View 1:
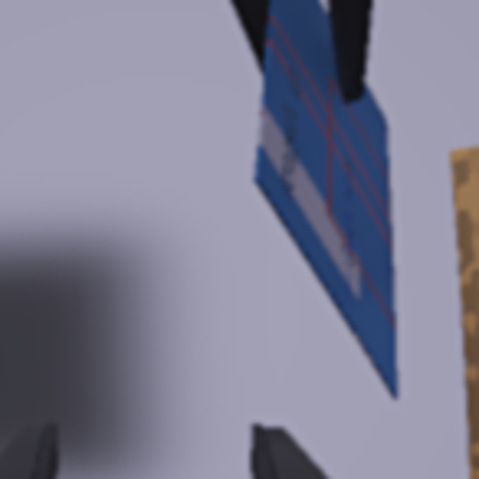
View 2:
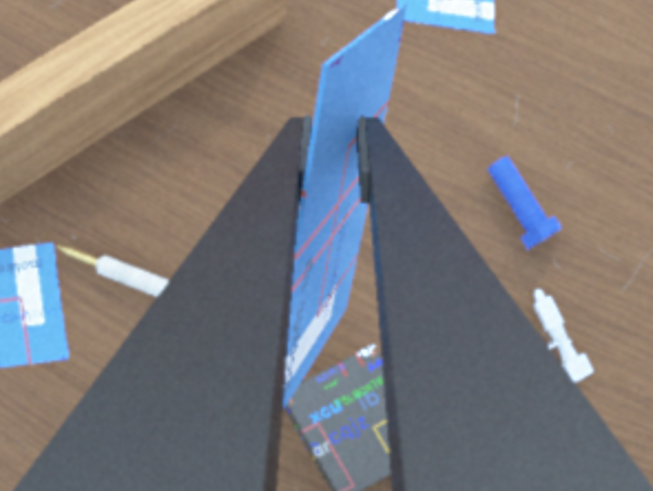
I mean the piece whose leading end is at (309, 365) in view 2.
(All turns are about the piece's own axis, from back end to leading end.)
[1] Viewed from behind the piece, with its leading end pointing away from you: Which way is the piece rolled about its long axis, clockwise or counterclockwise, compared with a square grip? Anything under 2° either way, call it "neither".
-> Clockwise

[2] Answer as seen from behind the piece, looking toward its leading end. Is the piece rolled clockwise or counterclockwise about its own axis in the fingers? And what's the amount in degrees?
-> Clockwise, 19°

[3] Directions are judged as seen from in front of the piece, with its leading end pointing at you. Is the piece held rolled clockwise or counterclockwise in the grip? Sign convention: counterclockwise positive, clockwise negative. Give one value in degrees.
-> 19

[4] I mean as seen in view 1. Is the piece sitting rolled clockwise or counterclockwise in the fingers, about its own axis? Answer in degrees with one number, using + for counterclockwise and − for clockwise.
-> 19
